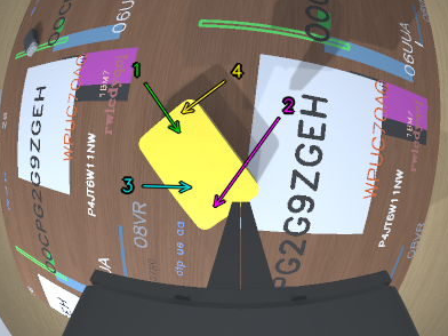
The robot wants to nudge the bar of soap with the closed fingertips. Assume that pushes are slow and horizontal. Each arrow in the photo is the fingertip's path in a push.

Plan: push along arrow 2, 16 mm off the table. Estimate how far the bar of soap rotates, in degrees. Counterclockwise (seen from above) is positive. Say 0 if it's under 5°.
-41
